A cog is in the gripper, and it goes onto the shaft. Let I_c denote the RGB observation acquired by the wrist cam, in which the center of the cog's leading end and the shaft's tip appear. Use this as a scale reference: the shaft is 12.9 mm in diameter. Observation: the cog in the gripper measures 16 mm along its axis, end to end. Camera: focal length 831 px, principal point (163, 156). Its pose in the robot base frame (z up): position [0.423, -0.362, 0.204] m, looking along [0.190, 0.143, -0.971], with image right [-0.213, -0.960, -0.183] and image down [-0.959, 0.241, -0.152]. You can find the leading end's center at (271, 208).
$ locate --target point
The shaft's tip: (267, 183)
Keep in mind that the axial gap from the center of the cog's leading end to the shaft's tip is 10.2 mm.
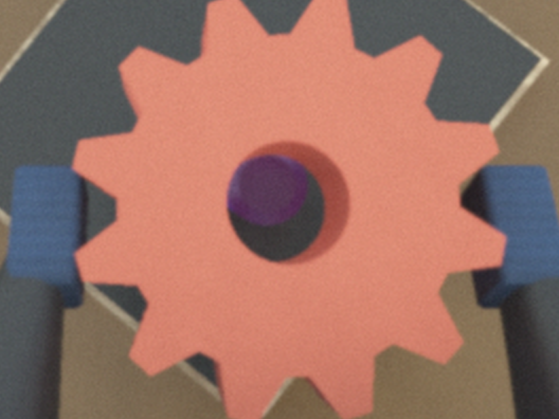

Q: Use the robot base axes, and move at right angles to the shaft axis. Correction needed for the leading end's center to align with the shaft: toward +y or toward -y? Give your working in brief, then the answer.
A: Move to the right ≈ 0.2 mm, along [-0.22, -0.97, -0.13]
Move toward the bottom of the picture ≈ -3.6 mm, along [-0.97, 0.23, -0.10]
y: 0.2 × -0.97 + -3.6 × 0.23 = -1.0 mm
Answer: -y
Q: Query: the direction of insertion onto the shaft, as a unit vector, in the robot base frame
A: [0.13, 0.10, -0.99]
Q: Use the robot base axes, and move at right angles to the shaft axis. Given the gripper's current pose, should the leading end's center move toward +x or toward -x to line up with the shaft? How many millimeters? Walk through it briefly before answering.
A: Move to the right ≈ 0.2 mm, along [-0.22, -0.97, -0.13]
Move toward the bottom of the picture ≈ -3.6 mm, along [-0.97, 0.23, -0.10]
x: 0.2 × -0.22 + -3.6 × -0.97 = 3.4 mm
Answer: +x, 3.4 mm
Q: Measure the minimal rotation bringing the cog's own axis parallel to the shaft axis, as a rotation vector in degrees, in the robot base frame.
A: [-4, -2, -1]
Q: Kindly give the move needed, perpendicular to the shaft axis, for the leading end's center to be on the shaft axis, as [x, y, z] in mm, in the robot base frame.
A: [3.4, -1.0, 0.4]
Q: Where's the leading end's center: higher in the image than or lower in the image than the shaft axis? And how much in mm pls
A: lower, 3.6 mm
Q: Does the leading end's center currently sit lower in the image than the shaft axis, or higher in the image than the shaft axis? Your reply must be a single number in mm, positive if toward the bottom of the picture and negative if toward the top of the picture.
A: 3.6
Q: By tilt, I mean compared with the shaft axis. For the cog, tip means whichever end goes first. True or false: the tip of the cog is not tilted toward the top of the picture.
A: True
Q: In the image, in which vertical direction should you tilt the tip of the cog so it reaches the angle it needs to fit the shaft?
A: Up
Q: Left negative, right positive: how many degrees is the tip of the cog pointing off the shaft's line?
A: -3°
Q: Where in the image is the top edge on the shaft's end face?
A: (267, 155)
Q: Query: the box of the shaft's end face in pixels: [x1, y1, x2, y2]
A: [238, 155, 296, 212]
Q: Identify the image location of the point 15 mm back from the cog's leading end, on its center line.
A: (287, 202)
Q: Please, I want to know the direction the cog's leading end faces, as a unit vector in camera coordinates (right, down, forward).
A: [0.00, 0.11, 0.99]
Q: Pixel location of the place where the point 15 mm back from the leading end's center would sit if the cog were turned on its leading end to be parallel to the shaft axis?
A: (280, 209)
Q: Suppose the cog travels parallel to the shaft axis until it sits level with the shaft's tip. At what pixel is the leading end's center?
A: (266, 207)
